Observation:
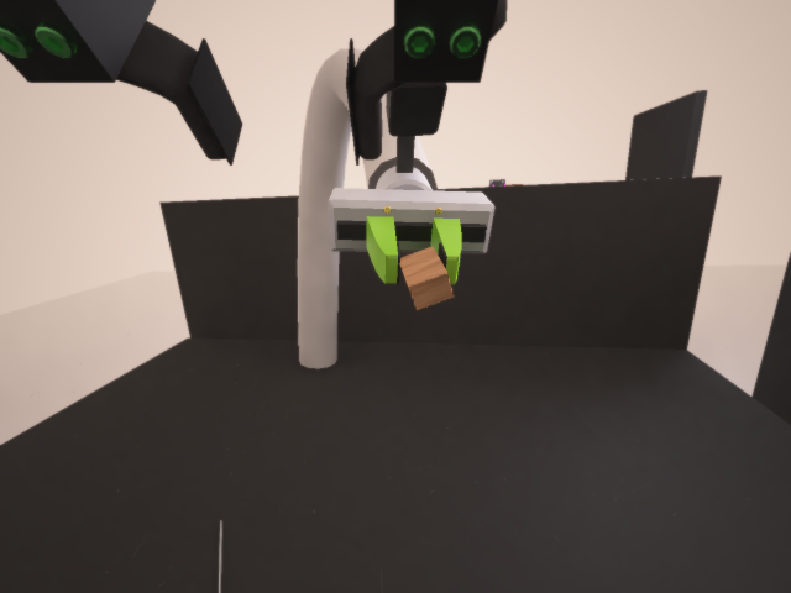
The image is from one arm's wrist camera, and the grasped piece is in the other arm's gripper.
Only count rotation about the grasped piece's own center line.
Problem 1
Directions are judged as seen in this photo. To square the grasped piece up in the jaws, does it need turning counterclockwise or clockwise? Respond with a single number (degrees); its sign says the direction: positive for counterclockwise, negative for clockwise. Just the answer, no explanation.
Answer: -20.2
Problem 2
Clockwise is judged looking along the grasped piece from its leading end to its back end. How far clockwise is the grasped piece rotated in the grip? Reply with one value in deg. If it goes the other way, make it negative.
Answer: -20.2
